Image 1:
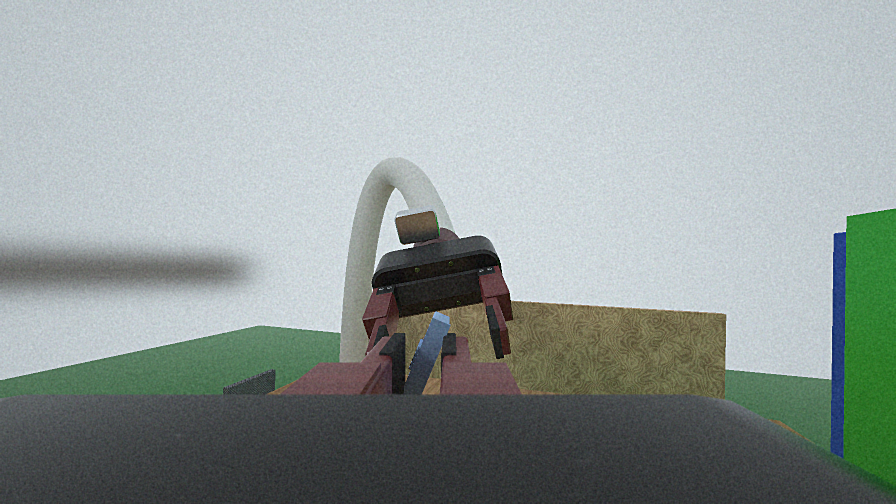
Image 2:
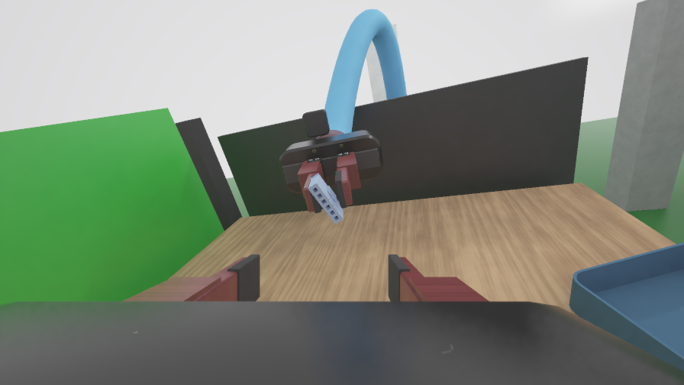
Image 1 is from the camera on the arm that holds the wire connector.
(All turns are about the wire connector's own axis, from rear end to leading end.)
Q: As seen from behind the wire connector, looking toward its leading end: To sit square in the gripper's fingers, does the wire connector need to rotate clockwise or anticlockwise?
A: Anticlockwise
